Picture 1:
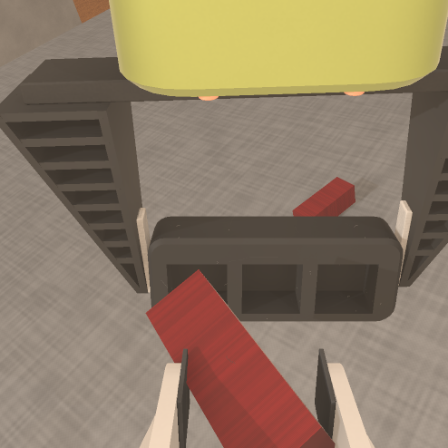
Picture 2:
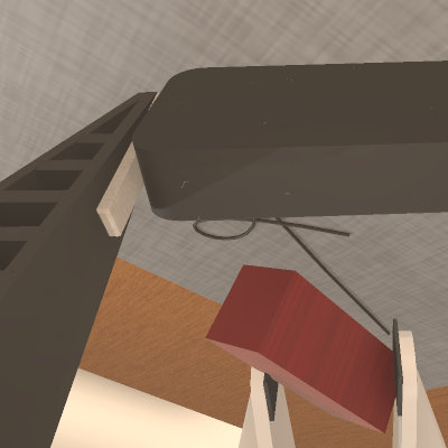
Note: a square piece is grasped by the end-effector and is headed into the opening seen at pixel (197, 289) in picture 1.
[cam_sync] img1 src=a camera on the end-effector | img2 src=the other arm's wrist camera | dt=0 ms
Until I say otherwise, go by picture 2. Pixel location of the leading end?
(250, 304)
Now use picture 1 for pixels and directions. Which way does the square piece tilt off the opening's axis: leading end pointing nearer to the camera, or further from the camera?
nearer
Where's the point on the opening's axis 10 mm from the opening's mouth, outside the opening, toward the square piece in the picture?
(195, 309)
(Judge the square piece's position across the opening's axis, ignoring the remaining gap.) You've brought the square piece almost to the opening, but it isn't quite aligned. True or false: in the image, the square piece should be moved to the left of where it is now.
False
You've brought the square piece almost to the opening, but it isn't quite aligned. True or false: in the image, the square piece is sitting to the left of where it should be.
True
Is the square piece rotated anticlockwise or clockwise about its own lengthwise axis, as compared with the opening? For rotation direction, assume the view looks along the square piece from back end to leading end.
anticlockwise
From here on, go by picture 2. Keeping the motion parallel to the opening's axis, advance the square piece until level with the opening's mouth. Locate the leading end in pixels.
(232, 206)
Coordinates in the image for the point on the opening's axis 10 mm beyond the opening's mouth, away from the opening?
(254, 202)
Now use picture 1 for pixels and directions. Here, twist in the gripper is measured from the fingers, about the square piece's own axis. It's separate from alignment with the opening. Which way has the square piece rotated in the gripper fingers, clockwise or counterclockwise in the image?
Counterclockwise
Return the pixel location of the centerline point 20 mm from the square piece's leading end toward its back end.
(224, 362)
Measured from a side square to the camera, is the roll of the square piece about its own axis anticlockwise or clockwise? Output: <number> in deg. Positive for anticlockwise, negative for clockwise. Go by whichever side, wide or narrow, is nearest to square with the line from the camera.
5
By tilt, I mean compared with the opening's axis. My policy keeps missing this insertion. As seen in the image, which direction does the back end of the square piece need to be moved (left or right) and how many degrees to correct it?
Left, 31 degrees
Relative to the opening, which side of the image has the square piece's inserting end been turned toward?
Left
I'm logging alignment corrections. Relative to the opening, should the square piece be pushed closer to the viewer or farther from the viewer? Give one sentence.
It should be pushed farther from the viewer.
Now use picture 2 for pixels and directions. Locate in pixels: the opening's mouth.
(248, 164)
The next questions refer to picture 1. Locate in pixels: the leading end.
(187, 306)
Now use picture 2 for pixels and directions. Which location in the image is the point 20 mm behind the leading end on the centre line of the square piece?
(305, 343)
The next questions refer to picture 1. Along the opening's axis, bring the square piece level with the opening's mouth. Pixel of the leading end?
(193, 253)
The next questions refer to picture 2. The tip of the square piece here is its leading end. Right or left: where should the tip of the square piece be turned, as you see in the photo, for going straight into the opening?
right
